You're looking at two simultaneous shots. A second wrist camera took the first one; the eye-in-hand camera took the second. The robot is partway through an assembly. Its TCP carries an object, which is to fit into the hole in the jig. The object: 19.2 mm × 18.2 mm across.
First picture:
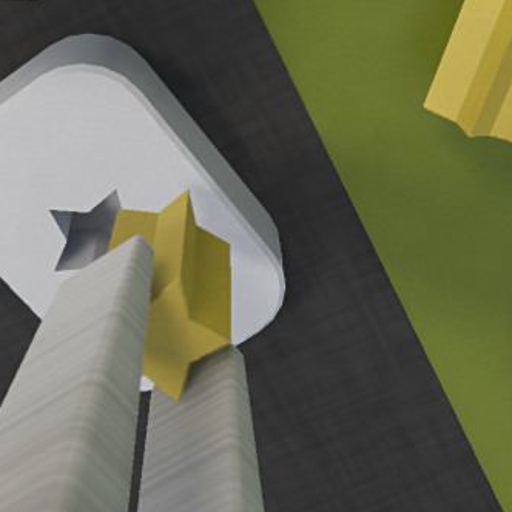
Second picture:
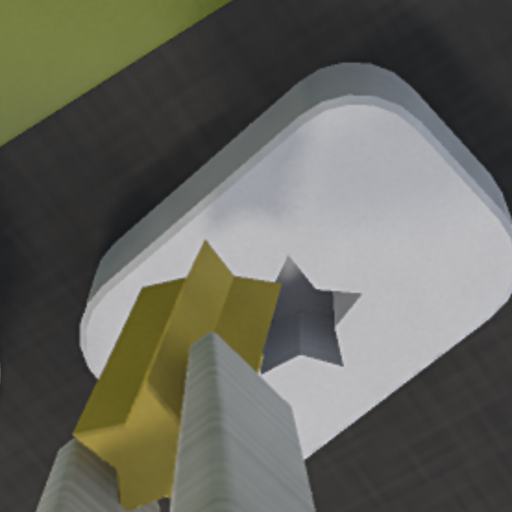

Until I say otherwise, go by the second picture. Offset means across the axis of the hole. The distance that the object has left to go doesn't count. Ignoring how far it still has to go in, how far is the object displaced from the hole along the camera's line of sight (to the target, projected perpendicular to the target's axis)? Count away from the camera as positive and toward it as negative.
-11.4 mm

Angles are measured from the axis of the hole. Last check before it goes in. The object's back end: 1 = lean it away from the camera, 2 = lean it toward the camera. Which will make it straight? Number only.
2

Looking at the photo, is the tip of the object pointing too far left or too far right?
It's pointing too far right.

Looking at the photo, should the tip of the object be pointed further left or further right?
It should be pointed further left.

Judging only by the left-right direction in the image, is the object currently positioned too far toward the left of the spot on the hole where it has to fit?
Yes
